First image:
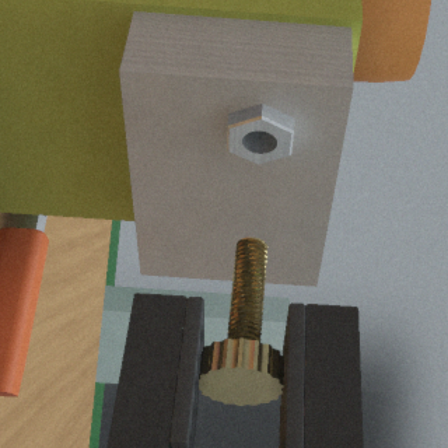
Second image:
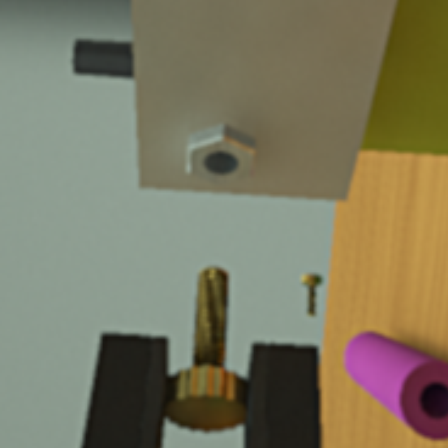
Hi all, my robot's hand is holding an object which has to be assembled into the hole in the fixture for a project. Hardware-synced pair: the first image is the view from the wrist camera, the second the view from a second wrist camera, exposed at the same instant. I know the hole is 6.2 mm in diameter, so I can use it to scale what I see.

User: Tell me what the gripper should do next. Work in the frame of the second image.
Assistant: Move the object 1.5 mm nearer to the camera. Then guide it straight in.
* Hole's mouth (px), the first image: [259, 142]
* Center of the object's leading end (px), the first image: [251, 245]
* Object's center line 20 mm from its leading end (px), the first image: [241, 370]
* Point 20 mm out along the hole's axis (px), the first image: [252, 240]
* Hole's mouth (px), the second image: [221, 163]
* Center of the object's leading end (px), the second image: [213, 274]
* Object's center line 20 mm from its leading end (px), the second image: [206, 397]
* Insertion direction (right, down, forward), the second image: [0.03, -0.70, 0.71]
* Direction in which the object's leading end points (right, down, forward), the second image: [0.02, -0.70, 0.71]
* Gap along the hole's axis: 21.8 mm
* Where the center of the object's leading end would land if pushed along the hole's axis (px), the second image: [220, 168]
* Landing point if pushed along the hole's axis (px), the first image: [259, 136]
